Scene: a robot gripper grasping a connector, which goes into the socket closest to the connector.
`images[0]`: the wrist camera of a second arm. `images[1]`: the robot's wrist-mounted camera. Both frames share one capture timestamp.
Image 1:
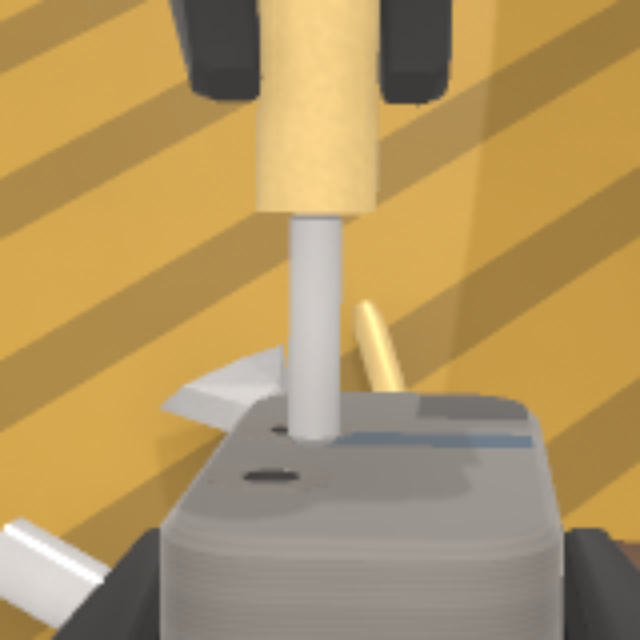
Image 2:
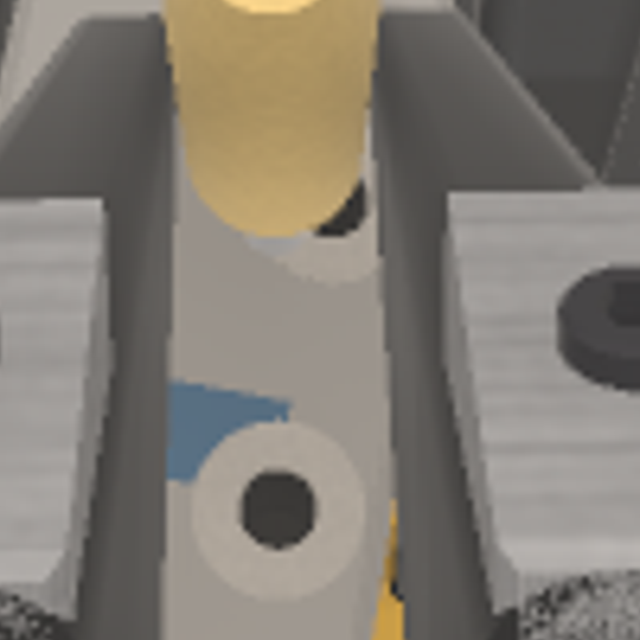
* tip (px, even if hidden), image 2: x=275, y=224
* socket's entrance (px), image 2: x=332, y=201

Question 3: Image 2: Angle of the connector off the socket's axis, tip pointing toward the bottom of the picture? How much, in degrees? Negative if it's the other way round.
-1
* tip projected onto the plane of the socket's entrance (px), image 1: x=313, y=470
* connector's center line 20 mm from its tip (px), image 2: x=274, y=139
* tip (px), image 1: x=313, y=442

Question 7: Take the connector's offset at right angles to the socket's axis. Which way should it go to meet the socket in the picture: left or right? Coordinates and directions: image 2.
Right

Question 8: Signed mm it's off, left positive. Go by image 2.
3.4 mm

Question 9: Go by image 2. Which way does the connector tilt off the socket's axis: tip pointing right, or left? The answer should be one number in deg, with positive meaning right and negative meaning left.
+1
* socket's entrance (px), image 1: x=270, y=476
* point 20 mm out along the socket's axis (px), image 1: x=271, y=215

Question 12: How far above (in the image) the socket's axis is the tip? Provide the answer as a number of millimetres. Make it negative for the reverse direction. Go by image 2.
-2.0

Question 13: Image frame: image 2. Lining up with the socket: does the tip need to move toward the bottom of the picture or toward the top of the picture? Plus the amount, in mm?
up, 2.0 mm
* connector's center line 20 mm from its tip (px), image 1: x=316, y=184
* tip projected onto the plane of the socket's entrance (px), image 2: x=275, y=233

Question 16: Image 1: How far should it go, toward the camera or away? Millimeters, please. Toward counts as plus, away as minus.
+2.2 mm

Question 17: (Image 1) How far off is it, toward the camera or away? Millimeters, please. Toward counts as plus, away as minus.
-2.2 mm
